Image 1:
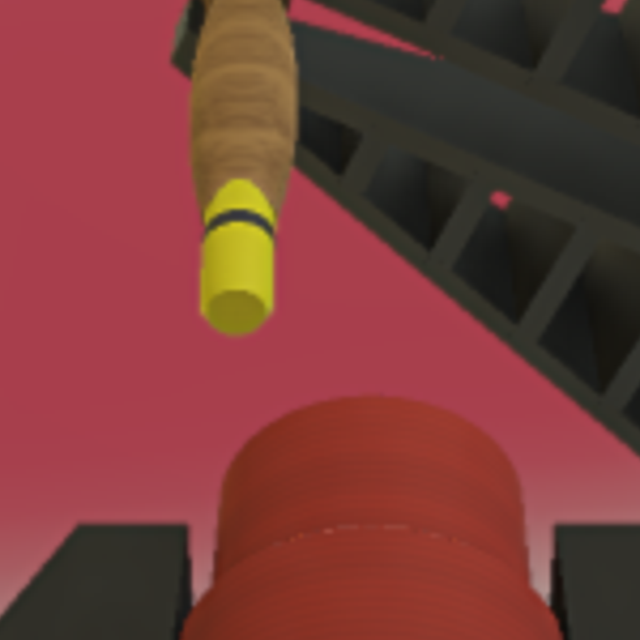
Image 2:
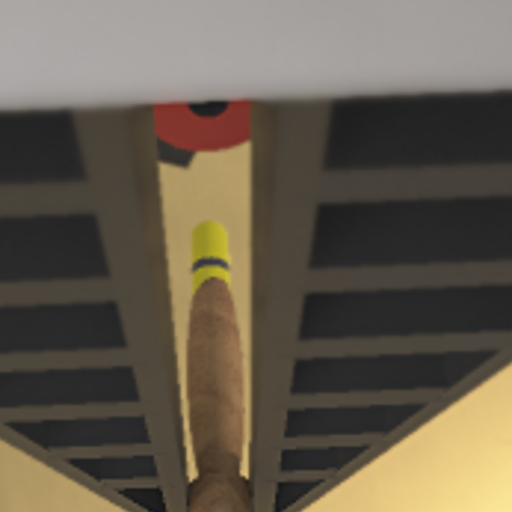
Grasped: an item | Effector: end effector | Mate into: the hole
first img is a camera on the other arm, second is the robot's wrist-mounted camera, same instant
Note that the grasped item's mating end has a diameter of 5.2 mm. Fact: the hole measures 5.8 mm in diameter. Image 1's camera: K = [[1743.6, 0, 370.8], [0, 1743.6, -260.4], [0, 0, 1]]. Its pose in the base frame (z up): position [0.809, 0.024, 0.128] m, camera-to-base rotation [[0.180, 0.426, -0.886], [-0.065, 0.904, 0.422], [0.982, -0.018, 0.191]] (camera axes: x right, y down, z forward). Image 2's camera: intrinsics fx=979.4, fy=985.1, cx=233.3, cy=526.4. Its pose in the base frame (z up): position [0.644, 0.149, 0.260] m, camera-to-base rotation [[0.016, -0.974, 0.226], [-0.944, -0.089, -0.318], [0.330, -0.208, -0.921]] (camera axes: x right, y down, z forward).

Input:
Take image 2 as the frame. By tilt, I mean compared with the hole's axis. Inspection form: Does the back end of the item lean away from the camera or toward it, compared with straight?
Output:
The back end leans 3° away from the camera.
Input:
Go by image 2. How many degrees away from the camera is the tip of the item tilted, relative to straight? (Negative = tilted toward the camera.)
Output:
-3°
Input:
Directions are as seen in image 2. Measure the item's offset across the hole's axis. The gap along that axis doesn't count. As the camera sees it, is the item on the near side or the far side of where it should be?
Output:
the far side
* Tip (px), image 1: (236, 312)
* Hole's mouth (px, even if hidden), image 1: (371, 503)
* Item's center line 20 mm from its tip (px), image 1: (242, 130)
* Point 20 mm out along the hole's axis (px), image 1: (371, 282)
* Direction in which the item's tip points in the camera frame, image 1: [0.04, 0.44, -0.90]
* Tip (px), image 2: (208, 230)
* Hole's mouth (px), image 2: (208, 101)
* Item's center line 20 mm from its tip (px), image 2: (214, 355)
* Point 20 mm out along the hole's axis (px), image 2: (214, 219)
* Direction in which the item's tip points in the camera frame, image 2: [-0.04, -0.94, 0.34]
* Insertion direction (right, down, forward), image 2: [-0.05, -0.92, 0.39]
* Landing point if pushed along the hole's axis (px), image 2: (205, 155)
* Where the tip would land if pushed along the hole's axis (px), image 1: (221, 466)
